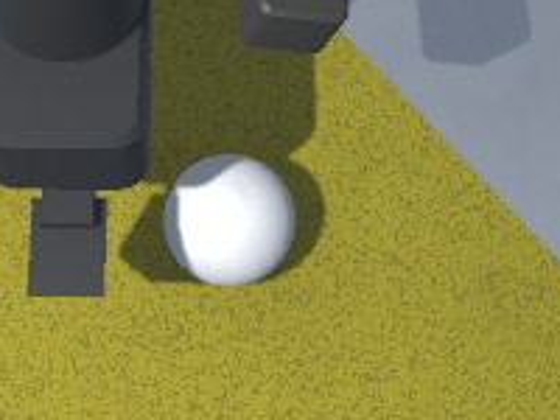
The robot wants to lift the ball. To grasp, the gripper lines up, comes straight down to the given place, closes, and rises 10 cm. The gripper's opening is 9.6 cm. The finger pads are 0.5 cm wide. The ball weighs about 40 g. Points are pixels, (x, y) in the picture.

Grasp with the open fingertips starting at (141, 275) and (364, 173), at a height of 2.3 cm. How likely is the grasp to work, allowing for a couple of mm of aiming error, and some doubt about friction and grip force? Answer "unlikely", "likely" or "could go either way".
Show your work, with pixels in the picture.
Way in: clear.
The fingers overlap it by 2.8 cm from their tips.
Width at the pads: 4.9 cm
Once gripped, the pads press on it about 10° from head-on.
Weight: about 40 g
Center of mass: (229, 219), 0.5 cm horizontally from the middle of where it's gripped
The pads can hold that.
Answer: likely
